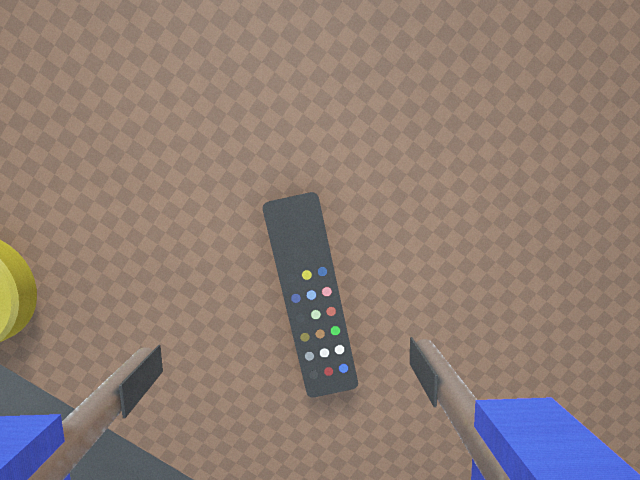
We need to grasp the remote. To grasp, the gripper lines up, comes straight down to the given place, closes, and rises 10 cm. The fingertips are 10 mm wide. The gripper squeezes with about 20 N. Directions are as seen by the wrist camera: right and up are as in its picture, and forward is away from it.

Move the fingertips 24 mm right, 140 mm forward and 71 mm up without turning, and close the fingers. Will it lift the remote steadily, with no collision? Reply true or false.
false

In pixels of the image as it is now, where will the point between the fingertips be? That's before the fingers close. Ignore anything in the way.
[335, 201]

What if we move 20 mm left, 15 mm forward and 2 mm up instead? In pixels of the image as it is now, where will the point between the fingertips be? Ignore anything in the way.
[239, 335]

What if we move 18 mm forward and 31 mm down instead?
[291, 416]
